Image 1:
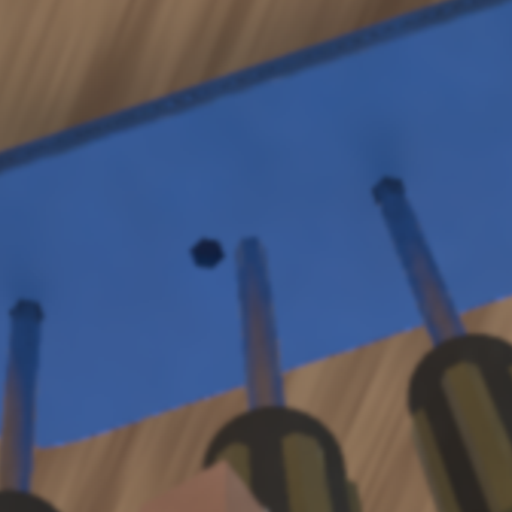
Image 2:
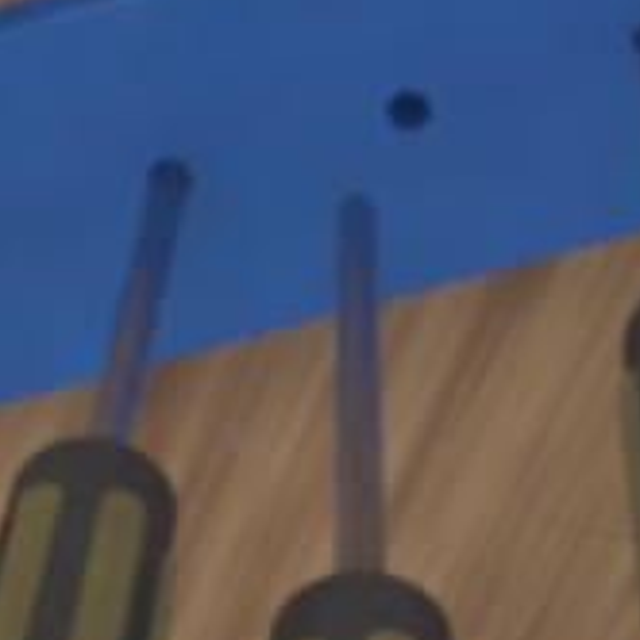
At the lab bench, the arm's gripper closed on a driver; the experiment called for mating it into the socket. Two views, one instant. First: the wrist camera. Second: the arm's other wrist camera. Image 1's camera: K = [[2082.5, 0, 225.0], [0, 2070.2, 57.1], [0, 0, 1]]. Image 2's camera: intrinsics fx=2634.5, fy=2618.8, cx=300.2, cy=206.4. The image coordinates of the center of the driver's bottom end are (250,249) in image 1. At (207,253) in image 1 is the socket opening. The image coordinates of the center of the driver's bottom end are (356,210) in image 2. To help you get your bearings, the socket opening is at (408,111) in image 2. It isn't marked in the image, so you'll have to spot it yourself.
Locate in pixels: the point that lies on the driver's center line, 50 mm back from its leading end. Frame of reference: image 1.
(268,424)

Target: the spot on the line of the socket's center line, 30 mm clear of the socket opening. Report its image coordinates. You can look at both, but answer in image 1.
(222,356)

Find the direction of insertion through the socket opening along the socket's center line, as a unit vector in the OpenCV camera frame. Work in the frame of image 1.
[-0.06, -0.27, 0.96]

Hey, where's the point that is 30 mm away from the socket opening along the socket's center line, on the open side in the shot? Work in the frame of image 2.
(402,262)

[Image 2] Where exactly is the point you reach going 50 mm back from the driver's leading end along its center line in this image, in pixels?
(359,551)

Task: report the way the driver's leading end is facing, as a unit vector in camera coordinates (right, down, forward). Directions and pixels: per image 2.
[0.01, -0.48, 0.88]

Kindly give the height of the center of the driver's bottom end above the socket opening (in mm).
11 mm

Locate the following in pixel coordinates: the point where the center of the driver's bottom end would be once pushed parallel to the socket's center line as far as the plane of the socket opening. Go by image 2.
(360,157)

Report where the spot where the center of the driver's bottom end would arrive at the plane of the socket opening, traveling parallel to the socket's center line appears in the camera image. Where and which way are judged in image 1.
(243,216)

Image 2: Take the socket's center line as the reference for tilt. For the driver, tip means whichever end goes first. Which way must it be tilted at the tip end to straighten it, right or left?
right

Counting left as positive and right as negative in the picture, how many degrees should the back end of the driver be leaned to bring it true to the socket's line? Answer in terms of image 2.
2°

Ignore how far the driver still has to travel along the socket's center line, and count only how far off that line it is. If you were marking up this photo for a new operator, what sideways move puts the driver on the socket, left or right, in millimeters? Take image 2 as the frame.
Right, 4 mm

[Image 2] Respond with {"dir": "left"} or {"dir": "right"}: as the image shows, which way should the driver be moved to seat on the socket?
{"dir": "right"}

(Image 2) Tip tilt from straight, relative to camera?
3° toward the camera.

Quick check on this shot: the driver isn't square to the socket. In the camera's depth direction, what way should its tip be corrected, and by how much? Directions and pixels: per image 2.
Away from the camera, 3°

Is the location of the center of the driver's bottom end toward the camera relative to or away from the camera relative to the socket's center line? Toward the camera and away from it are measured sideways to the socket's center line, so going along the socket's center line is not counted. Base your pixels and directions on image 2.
Away

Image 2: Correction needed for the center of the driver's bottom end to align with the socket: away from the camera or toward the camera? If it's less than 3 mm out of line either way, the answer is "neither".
Toward

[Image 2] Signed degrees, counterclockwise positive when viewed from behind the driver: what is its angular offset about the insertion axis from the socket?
+14

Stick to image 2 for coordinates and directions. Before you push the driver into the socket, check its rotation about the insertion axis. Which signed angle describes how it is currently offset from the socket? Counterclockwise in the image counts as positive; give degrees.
+14°

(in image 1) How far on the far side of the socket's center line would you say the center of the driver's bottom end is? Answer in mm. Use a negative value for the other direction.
-4

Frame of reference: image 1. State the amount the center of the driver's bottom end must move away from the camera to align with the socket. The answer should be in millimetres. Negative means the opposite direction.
+4

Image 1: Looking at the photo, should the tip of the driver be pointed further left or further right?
It should be pointed further left.

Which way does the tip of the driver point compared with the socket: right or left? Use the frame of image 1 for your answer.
Right
